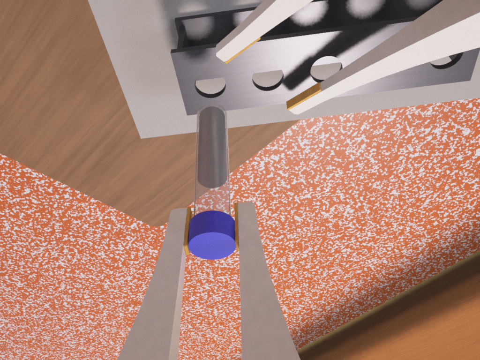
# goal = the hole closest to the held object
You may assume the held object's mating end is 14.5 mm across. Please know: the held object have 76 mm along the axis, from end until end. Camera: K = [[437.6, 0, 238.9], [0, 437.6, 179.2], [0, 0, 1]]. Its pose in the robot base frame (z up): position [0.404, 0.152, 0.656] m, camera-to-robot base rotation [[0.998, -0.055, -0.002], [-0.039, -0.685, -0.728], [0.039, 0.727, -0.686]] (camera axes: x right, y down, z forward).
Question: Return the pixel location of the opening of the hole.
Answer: (210, 85)
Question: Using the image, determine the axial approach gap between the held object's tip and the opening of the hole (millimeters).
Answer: 30.7 mm
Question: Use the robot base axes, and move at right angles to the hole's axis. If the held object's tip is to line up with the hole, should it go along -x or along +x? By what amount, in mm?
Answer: -x, 1.4 mm
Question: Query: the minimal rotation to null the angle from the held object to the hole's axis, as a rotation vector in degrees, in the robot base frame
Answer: [0, 0, 0]
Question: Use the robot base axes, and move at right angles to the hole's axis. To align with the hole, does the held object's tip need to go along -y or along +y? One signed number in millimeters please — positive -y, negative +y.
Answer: 4.1
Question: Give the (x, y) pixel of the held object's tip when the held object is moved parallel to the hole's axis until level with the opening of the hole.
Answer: (212, 78)
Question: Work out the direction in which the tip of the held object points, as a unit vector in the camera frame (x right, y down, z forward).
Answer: [-0.04, -0.73, 0.68]
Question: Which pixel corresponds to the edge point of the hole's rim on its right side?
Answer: (225, 85)
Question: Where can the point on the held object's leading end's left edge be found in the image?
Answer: (198, 114)
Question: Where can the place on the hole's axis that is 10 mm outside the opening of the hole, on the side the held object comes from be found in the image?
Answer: (210, 96)
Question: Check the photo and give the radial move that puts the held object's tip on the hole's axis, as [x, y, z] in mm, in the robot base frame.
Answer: [-1.4, -4.1, 0.0]
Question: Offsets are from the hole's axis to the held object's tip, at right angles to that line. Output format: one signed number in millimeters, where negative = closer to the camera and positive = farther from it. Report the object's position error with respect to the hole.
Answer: -4.2
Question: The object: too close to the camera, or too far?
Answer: Too close
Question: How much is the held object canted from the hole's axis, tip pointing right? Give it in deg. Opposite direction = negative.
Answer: 0
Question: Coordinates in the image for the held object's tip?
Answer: (212, 114)
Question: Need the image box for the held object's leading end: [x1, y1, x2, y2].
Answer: [198, 103, 225, 125]
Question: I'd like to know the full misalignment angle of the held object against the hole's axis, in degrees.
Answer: 0 degrees
